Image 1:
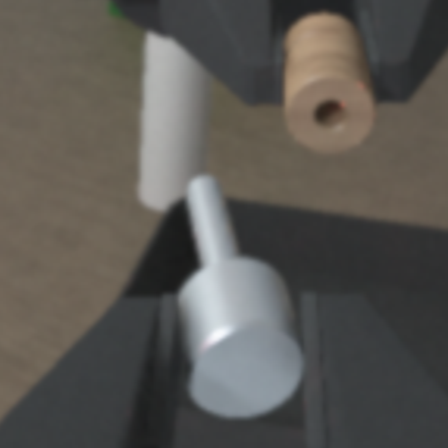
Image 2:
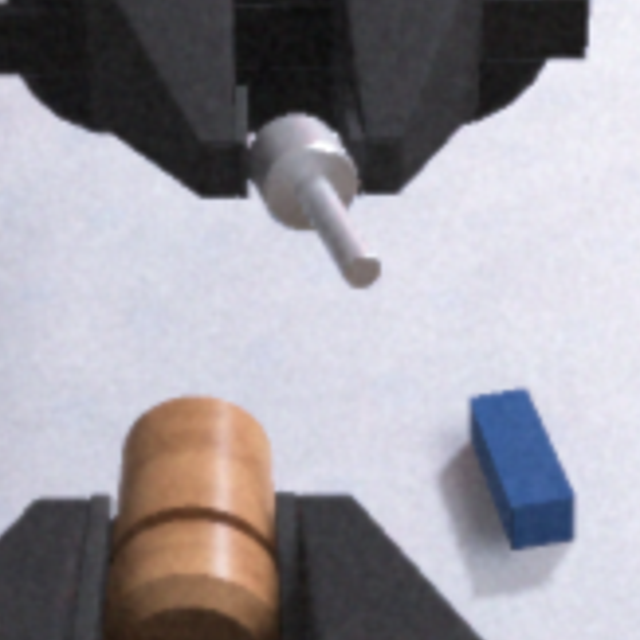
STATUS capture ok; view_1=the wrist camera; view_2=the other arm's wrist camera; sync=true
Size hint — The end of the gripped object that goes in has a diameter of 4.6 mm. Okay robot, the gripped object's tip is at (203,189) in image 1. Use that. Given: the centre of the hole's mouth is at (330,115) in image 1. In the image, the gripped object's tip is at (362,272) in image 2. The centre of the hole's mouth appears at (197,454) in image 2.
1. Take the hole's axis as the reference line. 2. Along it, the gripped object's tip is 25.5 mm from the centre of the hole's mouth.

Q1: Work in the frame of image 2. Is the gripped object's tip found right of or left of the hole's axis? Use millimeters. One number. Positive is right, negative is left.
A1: 18.7
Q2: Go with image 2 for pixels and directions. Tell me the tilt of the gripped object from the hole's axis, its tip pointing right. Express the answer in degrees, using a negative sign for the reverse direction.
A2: 12
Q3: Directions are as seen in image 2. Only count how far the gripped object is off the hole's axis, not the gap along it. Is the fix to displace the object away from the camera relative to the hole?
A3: Yes
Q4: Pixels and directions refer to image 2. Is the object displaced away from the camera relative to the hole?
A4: No
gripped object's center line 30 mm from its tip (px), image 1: (244,358)
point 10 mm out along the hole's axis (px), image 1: (334,149)
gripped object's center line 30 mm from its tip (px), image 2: (295,162)
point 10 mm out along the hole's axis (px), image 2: (199,389)
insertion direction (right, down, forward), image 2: [-0.02, 0.37, -0.93]
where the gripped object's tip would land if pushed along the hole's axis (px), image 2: (390,417)
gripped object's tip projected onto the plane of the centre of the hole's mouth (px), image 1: (213,95)
